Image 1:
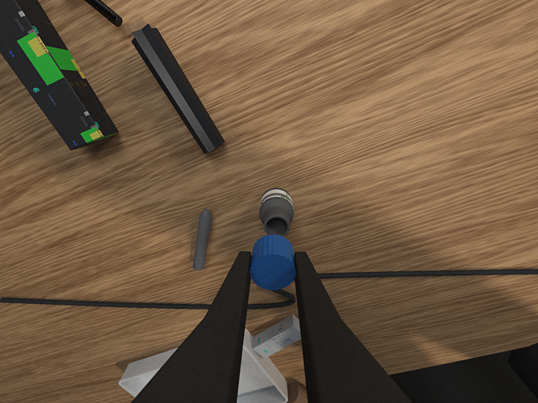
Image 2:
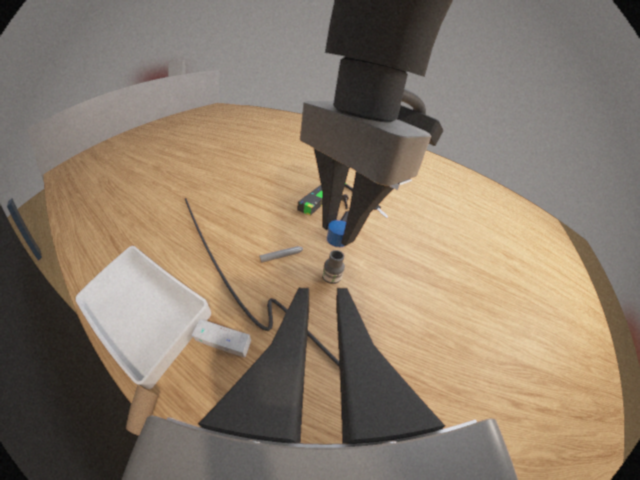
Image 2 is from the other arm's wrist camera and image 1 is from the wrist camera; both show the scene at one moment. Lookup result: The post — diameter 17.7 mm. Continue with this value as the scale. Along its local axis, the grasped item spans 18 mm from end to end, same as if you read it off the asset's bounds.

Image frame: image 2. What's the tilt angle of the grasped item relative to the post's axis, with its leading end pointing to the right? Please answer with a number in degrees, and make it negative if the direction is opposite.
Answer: 0
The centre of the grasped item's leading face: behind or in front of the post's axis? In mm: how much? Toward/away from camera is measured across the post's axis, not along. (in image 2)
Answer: in front, 1.0 mm
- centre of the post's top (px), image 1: [276, 226]
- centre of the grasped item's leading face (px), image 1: [272, 251]
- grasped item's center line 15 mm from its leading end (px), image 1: [272, 269]
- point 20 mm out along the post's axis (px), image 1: [277, 244]
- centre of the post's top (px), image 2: [337, 254]
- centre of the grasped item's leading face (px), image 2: [337, 240]
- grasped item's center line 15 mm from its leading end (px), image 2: [339, 229]
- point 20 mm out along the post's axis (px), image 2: [340, 242]
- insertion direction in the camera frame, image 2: [-0.12, 0.74, 0.66]
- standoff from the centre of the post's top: 22.7 mm
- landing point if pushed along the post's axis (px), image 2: [333, 254]
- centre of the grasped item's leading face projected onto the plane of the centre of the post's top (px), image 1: [273, 230]
